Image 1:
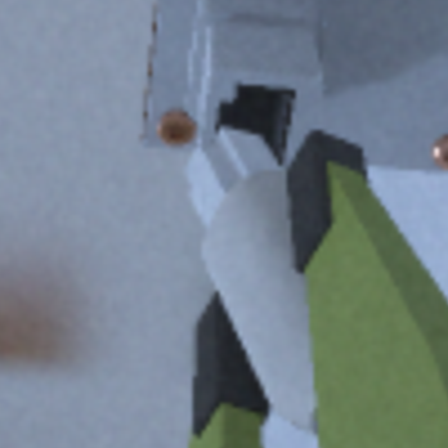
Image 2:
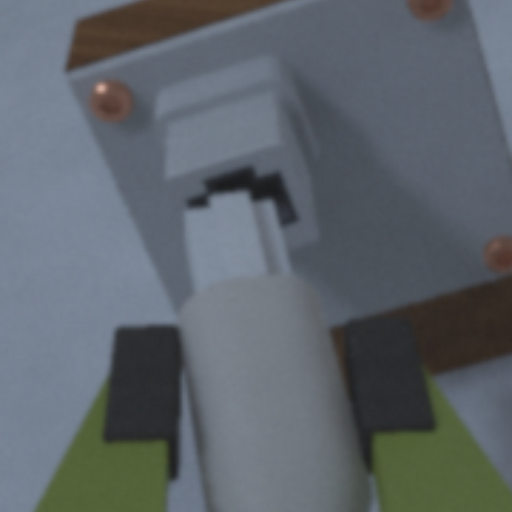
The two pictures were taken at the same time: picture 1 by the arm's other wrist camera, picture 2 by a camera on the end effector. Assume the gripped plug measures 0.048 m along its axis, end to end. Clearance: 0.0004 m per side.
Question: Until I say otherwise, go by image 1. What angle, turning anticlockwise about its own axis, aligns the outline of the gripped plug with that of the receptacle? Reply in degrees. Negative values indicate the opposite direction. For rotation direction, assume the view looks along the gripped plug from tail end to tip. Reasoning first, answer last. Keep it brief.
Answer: Across its tip, its midline runs from (208, 197) to (240, 130)
Matched to the receptacle, that would run from (219, 198) to (228, 129)
So it's rolled about 18° clockwise
Answer: 18

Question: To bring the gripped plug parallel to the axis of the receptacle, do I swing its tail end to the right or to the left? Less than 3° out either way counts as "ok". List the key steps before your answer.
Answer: Tip at (224, 164)
30 mm back along its center line: (297, 296)
If it were straight, that would be at (228, 308)
The difference has a component of 70.4 px to the right
At about 8.29 px/mm, that's 70.4 / 8.29 = 8.5 mm
Its tail end leans asin(8.5 / 30) = 16° that way, so its tip points to the left
Answer: left

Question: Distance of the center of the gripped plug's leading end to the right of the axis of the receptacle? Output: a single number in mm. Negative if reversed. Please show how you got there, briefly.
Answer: Tip at (224, 164), receptacle at (260, 125)
Gap along the axis ≈ 10.5 mm
Pushed straight in, it lands at (223, 124)
Its miss has a component of 36.8 px to the left
Scale that way ≈ 6.51 px/mm
Offset = 36.8 / 6.51 = 5.7 mm
Answer: -5.7
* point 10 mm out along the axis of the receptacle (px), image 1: (263, 163)
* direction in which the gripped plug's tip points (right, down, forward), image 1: [-0.33, -0.41, 0.85]
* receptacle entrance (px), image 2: (242, 210)
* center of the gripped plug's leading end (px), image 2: (228, 221)
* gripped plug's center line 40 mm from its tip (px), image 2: (288, 496)
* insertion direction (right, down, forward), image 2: [-0.04, -0.45, 0.89]
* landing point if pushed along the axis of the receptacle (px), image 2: (226, 179)
